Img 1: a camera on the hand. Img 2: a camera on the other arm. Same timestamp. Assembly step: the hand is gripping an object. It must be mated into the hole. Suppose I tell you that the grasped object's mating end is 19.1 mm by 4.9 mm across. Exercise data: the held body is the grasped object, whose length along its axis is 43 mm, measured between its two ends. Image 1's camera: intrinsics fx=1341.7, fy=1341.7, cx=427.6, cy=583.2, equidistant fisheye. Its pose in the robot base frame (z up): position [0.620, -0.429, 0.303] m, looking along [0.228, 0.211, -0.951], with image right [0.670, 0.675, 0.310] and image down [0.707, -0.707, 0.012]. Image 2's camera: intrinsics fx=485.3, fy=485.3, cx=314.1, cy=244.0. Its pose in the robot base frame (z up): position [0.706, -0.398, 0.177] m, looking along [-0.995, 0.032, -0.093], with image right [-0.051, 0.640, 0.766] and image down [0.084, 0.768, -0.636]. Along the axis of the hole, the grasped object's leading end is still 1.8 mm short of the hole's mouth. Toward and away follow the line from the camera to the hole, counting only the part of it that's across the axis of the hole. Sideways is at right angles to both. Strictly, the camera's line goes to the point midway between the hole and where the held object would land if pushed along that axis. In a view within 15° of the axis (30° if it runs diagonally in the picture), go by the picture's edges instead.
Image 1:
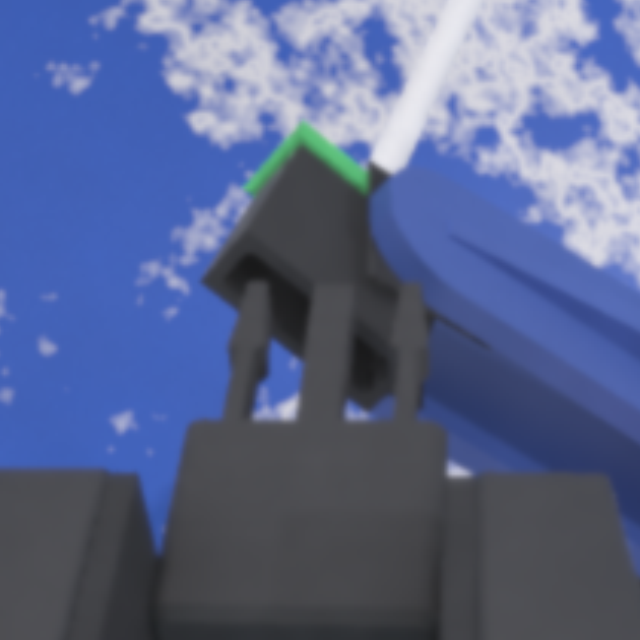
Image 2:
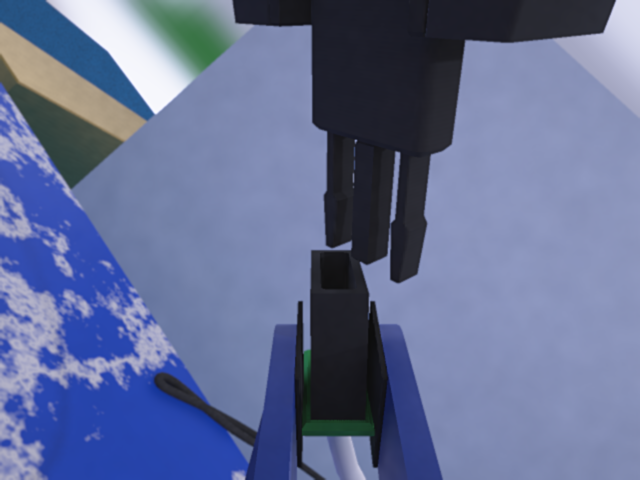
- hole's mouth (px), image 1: [308, 324]
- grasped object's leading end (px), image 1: [335, 300]
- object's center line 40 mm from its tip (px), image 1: [297, 616]
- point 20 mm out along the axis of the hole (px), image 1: [253, 438]
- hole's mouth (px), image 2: [336, 268]
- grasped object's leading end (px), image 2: [369, 258]
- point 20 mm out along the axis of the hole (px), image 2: [337, 148]
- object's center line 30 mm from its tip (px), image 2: [380, 71]
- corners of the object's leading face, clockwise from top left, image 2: [324, 245], [344, 237], [418, 273], [398, 284]
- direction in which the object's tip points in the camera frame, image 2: [0.00, 0.89, 0.46]
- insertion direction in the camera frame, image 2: [0.00, 0.96, 0.27]
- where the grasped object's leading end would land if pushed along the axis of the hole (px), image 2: [368, 268]
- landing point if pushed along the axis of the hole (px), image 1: [339, 291]
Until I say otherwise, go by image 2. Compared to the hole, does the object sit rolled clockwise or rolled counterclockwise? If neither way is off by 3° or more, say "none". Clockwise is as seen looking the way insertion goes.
counterclockwise
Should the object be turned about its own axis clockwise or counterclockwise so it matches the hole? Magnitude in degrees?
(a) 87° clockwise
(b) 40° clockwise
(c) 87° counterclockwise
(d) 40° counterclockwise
b
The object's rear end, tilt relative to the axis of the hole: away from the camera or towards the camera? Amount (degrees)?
towards, 12°
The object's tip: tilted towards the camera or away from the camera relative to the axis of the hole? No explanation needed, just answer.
away
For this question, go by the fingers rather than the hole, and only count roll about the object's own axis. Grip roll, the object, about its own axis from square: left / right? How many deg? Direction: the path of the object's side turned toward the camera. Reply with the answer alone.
0°
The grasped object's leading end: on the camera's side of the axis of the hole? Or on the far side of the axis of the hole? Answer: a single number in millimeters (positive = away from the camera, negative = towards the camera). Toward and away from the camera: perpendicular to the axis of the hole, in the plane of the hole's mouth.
0.5
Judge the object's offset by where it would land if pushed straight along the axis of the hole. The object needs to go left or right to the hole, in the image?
Left
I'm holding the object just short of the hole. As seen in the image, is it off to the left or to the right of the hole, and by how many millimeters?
To the right, 5.5 mm
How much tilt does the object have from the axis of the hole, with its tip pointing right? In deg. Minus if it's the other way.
-1
